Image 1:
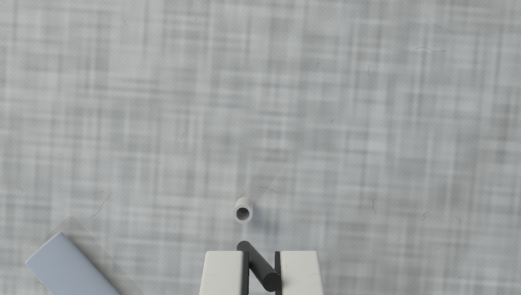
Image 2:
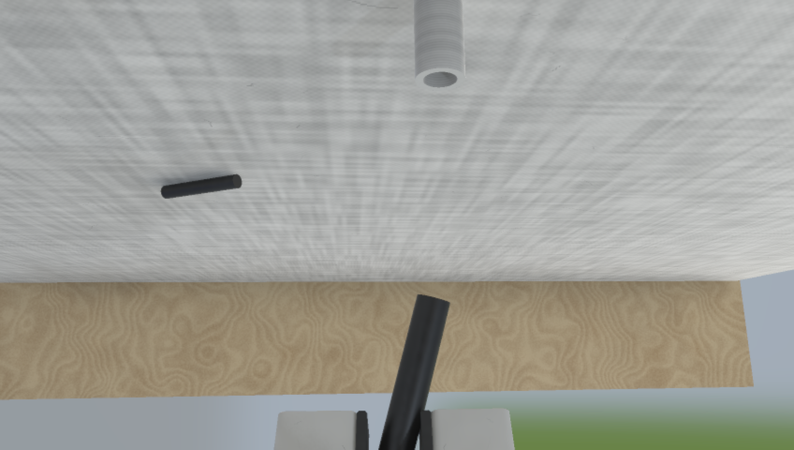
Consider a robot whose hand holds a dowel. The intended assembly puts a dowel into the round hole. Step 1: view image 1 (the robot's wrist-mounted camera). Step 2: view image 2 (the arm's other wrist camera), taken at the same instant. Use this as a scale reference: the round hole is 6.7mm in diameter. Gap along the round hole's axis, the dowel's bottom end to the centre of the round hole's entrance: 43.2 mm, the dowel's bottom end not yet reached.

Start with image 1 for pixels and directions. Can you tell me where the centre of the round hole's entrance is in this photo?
(242, 213)
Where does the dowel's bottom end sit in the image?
(244, 247)
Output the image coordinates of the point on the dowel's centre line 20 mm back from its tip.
(256, 263)
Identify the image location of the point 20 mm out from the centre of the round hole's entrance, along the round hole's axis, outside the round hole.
(240, 223)
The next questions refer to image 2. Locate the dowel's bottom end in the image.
(433, 298)
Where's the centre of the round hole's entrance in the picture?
(440, 79)
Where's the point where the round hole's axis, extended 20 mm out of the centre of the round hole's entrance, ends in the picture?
(443, 177)
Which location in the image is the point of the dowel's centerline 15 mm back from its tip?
(412, 384)
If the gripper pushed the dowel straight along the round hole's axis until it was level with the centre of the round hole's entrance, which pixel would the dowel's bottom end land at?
(428, 69)
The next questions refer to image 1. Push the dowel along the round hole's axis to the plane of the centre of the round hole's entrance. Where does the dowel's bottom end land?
(247, 222)
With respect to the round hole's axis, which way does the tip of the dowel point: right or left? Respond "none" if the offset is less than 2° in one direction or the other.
Left
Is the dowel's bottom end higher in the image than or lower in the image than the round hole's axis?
Lower
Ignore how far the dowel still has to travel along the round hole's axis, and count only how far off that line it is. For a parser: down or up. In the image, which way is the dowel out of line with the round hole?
down
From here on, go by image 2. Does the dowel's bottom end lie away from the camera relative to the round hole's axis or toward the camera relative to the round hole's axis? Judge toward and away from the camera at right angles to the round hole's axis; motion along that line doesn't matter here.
Toward
